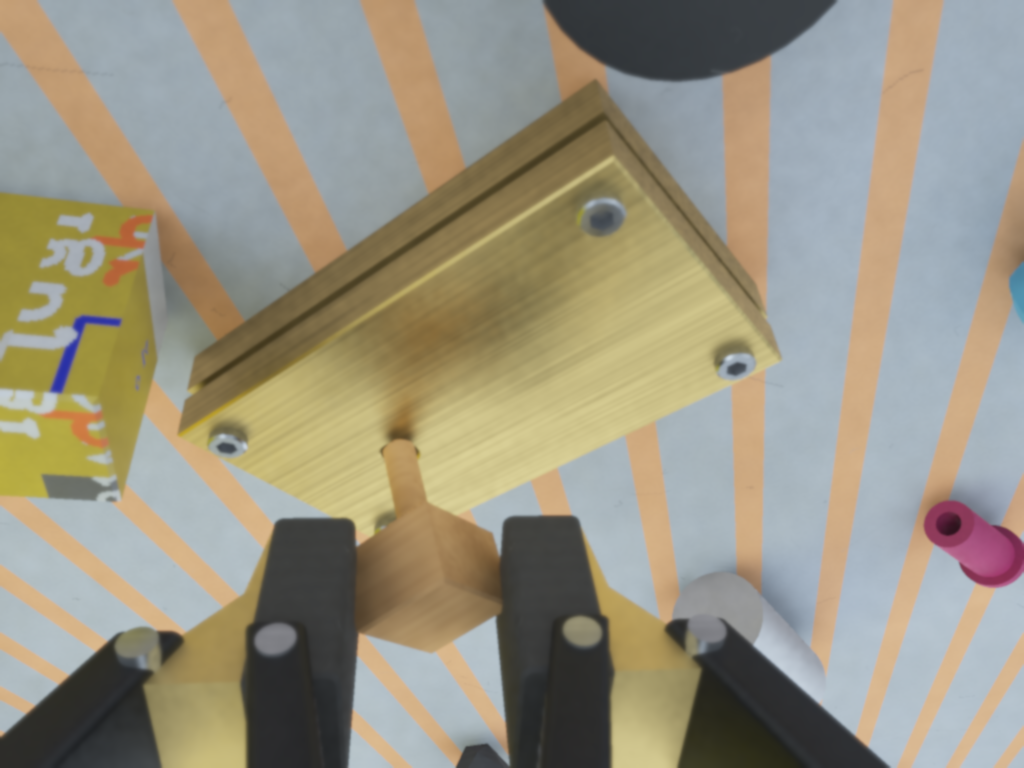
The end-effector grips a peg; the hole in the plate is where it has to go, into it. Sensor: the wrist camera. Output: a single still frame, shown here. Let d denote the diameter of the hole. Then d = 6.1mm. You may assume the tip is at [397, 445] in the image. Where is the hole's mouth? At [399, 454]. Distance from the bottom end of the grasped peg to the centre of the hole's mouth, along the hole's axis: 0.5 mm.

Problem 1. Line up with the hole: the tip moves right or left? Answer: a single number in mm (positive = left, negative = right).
-0.3
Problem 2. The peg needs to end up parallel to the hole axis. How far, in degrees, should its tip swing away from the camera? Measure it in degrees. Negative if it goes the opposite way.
-1
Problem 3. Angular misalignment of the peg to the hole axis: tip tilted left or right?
Left
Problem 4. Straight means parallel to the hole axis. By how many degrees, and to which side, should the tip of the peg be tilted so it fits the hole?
11° to the right
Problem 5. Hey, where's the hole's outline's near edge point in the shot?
[399, 443]
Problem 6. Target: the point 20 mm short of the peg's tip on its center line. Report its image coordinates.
[422, 553]
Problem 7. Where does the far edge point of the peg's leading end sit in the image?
[397, 452]
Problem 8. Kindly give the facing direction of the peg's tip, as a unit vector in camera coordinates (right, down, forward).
[-0.26, -0.74, 0.62]
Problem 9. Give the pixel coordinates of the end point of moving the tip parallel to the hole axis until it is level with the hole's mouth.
[397, 443]
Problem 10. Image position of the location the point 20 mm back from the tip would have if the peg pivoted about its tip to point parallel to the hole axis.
[395, 557]
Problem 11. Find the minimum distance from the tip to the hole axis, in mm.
3.0
